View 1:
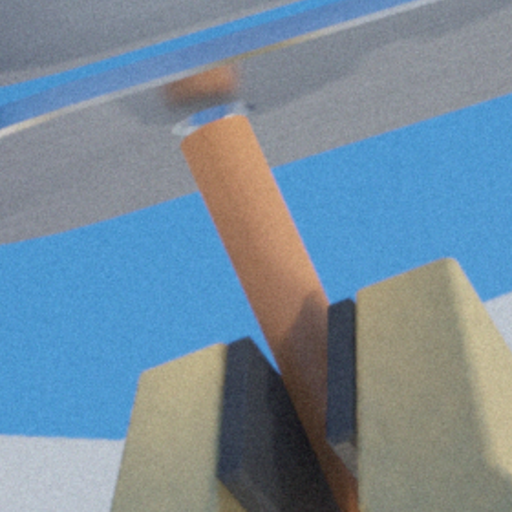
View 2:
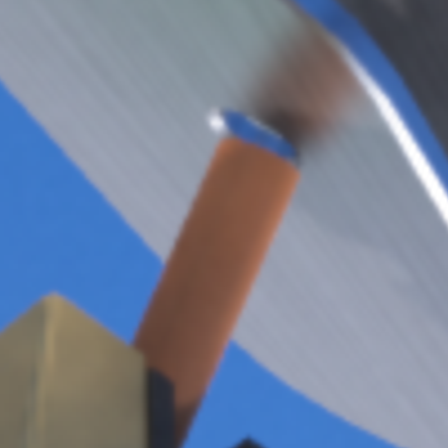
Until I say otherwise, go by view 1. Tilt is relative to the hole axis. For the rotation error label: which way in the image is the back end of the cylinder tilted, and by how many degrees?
Right, 5°
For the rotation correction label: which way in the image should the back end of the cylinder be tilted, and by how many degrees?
Left, 5°
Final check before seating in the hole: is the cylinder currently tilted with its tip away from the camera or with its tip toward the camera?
It is tilted with its tip 4° away from the camera.
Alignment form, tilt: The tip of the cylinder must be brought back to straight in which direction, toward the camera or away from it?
The tip must be brought back 4° toward the camera.
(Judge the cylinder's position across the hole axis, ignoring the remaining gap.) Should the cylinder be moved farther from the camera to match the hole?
Yes
